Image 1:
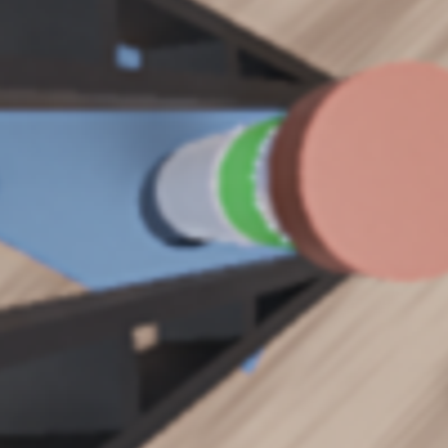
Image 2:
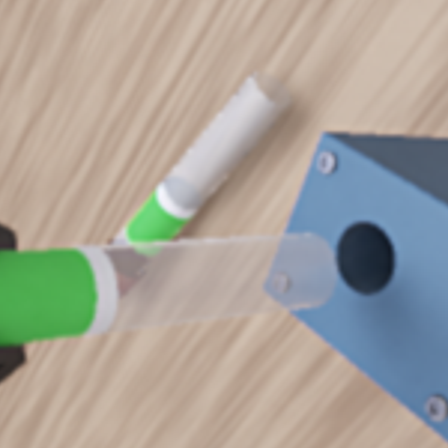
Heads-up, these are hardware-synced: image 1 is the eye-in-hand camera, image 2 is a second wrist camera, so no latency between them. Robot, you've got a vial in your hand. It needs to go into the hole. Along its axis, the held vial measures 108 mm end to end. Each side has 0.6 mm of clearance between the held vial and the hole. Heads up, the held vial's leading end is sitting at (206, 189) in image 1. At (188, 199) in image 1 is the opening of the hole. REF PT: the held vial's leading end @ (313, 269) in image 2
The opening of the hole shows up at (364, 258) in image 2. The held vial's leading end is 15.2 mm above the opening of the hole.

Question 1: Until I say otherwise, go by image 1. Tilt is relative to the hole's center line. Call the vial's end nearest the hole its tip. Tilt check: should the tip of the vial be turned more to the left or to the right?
right
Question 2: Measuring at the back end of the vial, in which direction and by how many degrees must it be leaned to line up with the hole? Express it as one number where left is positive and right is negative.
+4°
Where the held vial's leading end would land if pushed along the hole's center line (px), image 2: (359, 265)
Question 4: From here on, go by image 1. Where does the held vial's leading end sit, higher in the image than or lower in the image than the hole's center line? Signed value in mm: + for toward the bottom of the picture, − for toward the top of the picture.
-1.6
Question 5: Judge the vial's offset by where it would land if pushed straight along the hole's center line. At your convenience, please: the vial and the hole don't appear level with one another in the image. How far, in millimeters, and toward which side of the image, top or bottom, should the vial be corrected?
Toward the bottom, 1.6 mm
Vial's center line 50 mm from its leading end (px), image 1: (270, 183)
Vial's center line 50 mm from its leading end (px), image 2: (111, 288)
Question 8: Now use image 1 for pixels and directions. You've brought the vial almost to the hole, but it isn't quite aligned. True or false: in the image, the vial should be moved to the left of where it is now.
True
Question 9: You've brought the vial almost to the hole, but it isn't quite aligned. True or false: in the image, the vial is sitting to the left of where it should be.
False
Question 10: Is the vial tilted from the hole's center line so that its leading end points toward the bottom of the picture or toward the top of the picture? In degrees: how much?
0 degrees
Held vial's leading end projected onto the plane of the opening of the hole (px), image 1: (198, 190)
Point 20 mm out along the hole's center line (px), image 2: (303, 263)
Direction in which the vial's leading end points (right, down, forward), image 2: [0.81, -0.01, 0.59]
